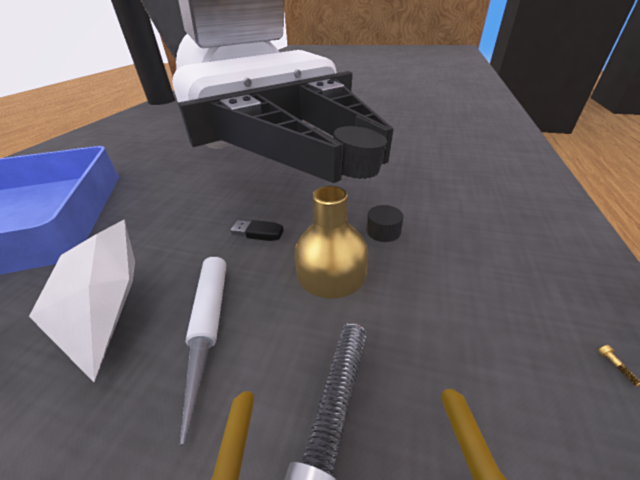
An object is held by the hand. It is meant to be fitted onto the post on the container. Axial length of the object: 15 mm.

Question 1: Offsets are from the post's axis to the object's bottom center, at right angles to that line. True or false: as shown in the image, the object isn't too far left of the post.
True
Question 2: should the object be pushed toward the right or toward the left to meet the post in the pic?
toward the left
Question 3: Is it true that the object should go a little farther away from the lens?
No
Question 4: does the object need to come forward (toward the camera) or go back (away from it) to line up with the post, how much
forward, 2 mm
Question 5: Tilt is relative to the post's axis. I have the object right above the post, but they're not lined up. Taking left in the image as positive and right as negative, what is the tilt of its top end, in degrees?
-9°
